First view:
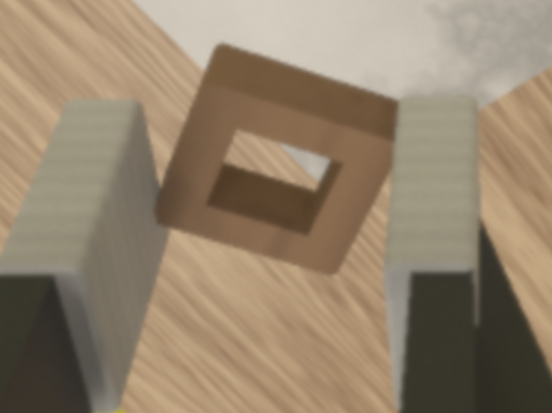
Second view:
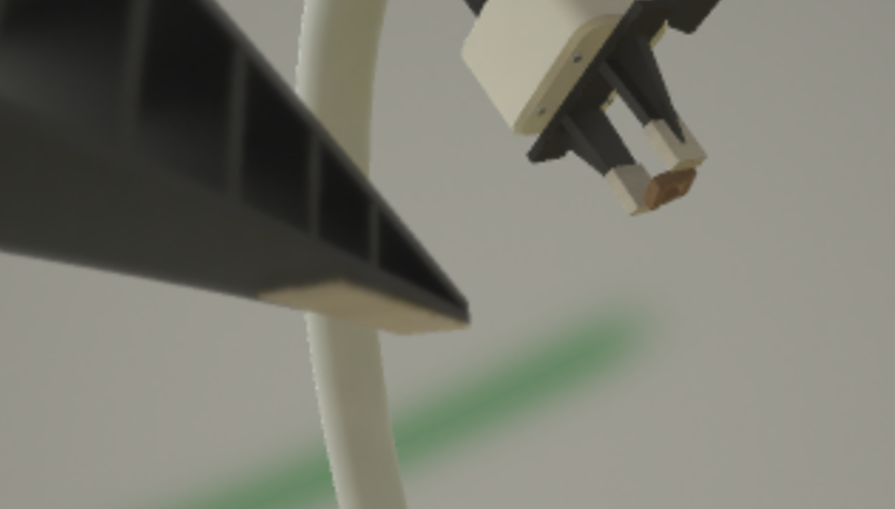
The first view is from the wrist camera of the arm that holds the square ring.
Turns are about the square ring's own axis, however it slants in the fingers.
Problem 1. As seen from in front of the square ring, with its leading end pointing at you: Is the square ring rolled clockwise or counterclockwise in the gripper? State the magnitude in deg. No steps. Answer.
24° counterclockwise
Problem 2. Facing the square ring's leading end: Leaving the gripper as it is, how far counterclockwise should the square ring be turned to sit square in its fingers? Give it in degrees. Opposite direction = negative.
-24
